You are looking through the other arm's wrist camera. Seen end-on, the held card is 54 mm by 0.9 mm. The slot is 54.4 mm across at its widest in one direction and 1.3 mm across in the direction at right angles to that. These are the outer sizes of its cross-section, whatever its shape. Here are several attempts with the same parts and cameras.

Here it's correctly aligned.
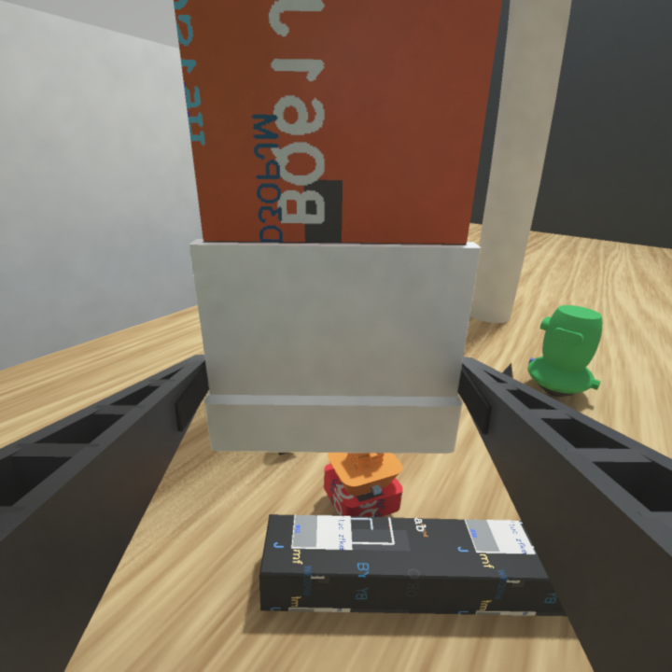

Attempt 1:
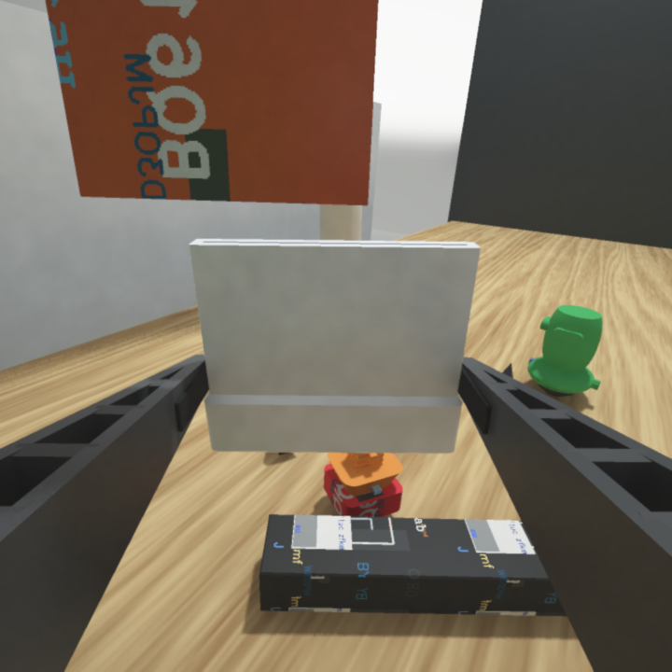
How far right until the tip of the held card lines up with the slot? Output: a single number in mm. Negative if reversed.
21.3
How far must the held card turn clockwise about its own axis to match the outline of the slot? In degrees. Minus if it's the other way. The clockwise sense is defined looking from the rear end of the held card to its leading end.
-2
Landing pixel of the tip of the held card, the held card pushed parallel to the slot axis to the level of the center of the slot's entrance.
(228, 246)
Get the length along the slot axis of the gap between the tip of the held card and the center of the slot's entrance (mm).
8.6 mm

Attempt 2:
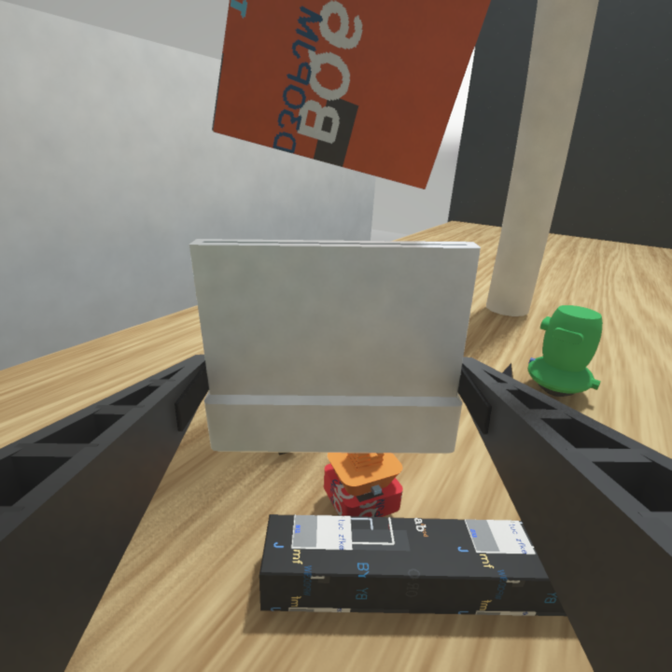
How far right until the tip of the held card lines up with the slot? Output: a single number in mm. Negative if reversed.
-0.1
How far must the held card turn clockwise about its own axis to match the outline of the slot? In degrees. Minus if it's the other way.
32
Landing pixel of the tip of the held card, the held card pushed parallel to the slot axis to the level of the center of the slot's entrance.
(335, 232)
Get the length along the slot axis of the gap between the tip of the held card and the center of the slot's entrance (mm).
14.3 mm

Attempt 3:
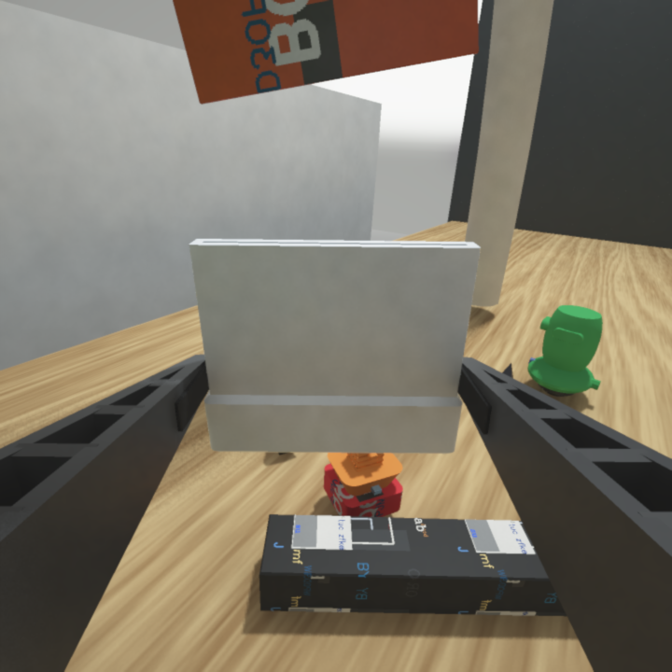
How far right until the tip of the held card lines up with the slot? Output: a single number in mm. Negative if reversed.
0.2
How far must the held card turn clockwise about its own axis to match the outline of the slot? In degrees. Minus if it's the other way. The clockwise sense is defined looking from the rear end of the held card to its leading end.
0
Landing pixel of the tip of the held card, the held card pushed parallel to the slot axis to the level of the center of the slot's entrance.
(334, 235)
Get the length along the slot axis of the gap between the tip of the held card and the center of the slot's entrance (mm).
29.8 mm

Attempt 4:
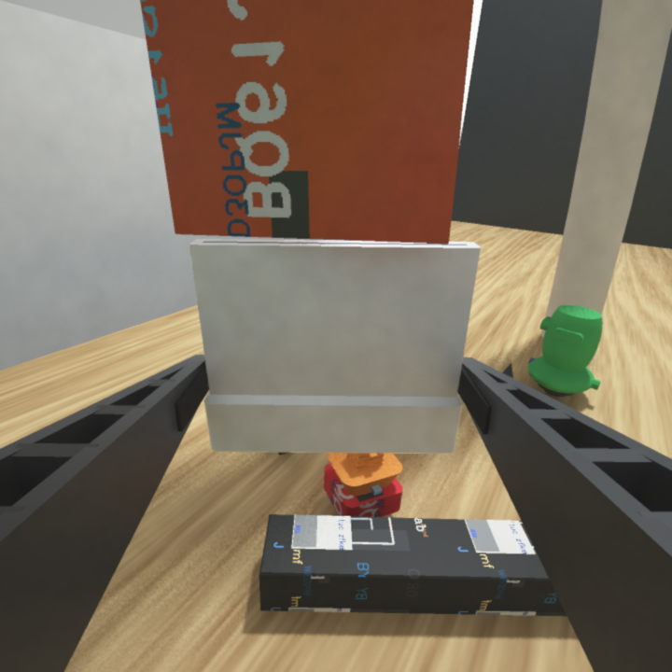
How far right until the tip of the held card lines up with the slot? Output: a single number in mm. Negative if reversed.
6.2
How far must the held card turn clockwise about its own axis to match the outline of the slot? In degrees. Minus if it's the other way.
-12
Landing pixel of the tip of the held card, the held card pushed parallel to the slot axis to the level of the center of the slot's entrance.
(303, 249)
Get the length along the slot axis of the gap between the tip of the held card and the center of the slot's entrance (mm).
2.0 mm

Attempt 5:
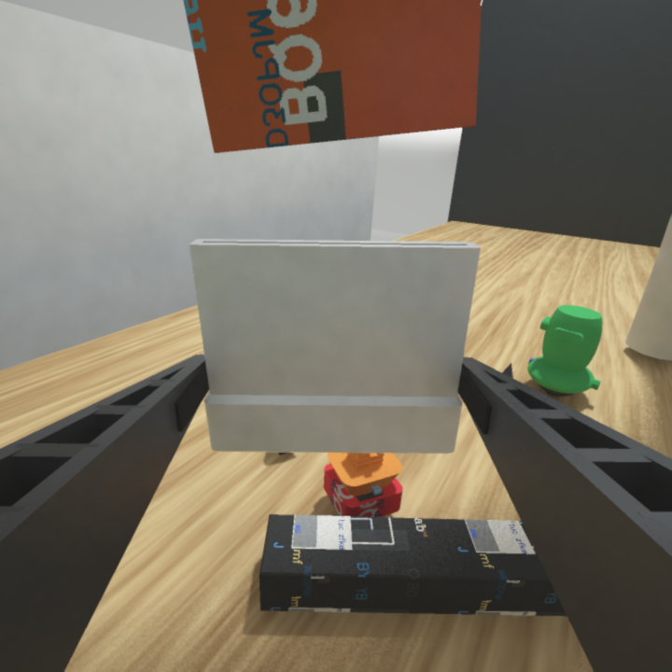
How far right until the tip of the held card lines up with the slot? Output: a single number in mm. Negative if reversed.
-0.7
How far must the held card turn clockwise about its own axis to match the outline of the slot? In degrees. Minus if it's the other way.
-5
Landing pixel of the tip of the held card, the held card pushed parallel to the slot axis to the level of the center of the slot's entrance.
(338, 234)
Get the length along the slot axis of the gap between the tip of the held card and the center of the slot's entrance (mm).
19.2 mm
